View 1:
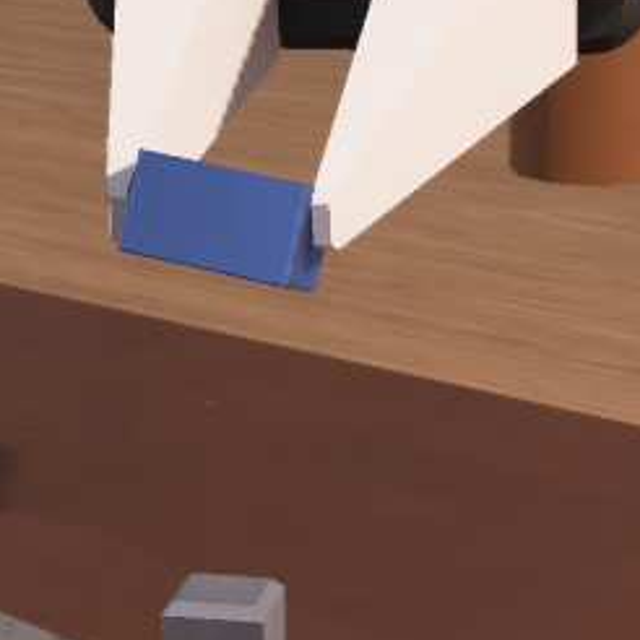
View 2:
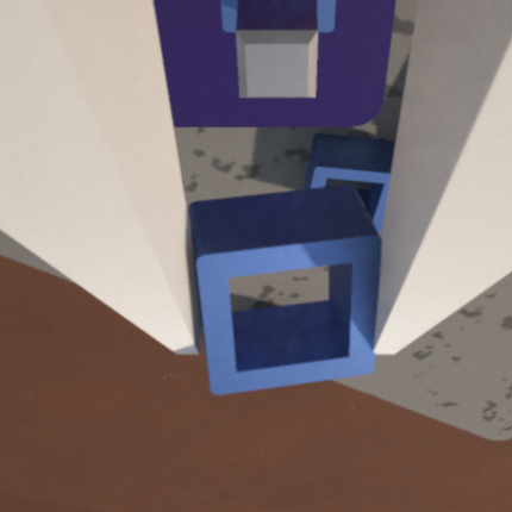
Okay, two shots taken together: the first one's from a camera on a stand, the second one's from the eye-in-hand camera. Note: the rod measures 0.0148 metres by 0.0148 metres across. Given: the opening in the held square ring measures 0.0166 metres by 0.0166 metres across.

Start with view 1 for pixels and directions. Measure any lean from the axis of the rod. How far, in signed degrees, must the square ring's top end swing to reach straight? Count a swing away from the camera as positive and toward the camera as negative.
-13°
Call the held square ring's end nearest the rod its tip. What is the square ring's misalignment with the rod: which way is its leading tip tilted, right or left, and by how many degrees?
Left, 13 degrees
